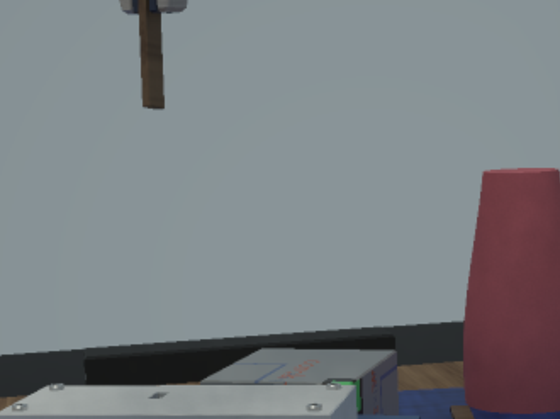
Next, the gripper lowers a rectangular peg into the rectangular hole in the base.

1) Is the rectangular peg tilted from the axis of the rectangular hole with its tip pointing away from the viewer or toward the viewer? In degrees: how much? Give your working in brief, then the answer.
If it were straight, the rectangular peg would be seen about 90° from end-on
It's seen about 98° from end-on
Its rear end leans 98 - 90 = 8° away from the viewer, so its tip points toward the viewer
Answer: toward, 8°
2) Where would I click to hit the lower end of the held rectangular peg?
[153, 108]
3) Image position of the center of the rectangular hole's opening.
[158, 395]
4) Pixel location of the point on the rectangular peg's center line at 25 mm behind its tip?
[150, 21]
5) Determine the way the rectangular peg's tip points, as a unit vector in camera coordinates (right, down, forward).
[0.04, 1.00, 0.00]
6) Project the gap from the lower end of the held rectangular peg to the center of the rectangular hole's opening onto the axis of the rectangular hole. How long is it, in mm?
81.8 mm
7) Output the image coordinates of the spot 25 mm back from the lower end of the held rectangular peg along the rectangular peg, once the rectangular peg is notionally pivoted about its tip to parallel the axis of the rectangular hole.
[148, 19]
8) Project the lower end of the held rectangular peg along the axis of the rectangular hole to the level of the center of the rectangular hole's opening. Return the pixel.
[170, 386]
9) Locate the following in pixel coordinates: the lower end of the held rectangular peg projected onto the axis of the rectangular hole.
[141, 108]
